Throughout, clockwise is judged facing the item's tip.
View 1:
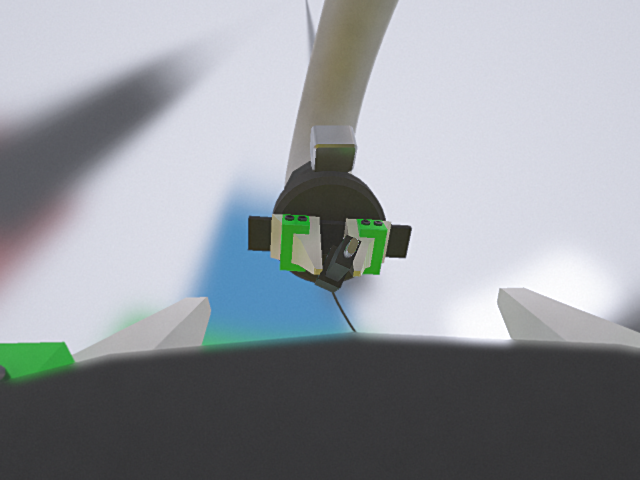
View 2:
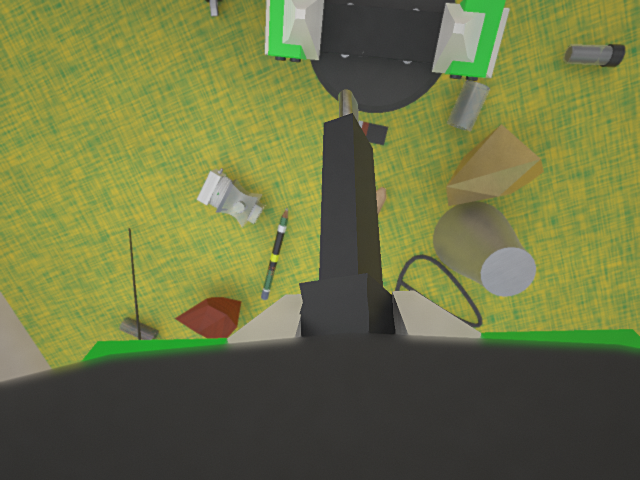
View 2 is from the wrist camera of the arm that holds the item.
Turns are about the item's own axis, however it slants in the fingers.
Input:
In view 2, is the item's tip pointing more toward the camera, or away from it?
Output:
away

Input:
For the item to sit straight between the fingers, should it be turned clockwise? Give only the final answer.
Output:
no
